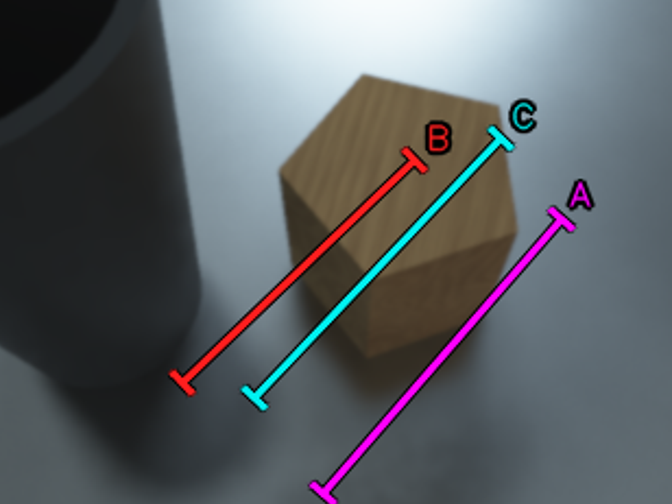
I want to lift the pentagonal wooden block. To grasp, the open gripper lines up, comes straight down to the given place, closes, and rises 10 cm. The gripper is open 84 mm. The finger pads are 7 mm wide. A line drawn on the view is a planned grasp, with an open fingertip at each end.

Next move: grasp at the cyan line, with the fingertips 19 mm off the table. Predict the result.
It's held firmly, and lifts cleanly.
